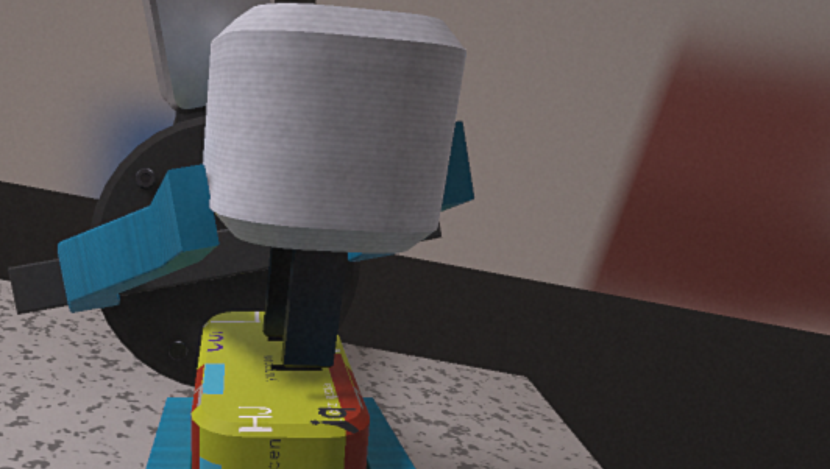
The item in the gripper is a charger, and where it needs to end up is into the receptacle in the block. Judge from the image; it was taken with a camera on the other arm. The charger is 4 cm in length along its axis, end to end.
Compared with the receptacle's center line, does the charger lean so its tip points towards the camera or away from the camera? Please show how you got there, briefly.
If it were straight, the charger would be seen about 71° from end-on
It's seen about 73° from end-on
Its tail end leans 73 - 71 = 2° away from the camera, so its tip points towards the camera
So: towards

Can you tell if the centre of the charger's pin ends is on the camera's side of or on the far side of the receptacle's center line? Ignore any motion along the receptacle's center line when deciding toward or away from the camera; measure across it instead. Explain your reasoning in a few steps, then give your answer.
Tip at [295, 350], receptacle at [293, 352]
Gap along the axis ≈ 4.3 mm
Pushed straight in, it lands at [294, 380]
Its miss has a component of 28.1 px towards the camera
Scale that way ≈ 2.49 px/mm
Offset = 28.1 / 2.49 = 11.3 mm
So: camera's side

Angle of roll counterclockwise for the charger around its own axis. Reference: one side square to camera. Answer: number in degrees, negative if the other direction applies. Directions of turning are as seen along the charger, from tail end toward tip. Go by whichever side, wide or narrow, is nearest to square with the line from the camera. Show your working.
Across its tip, its midline runs from [271, 349] to [318, 351]
Square to the camera, that would run from [271, 347] to [319, 353]
So it's rolled about 15° counterclockwise
So: 15

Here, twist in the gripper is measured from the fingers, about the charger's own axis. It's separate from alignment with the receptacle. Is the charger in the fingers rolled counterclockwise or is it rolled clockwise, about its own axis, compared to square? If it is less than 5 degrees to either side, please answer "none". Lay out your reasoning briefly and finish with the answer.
Across its tip, its midline runs from [271, 349] to [318, 351]
Square in the fingers, that would run from [272, 349] to [318, 351]
So it's rolled about 1° clockwise
So: none

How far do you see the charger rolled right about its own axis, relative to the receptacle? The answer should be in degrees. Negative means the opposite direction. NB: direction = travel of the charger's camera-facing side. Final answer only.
9

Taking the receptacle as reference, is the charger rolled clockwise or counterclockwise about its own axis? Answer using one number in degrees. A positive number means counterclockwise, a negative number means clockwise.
9

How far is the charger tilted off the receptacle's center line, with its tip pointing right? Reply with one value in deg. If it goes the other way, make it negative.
-4

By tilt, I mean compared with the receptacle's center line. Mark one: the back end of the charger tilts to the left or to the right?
right
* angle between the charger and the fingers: 105 degrees
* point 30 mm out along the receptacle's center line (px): [301, 140]
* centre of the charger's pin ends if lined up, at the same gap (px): [294, 324]
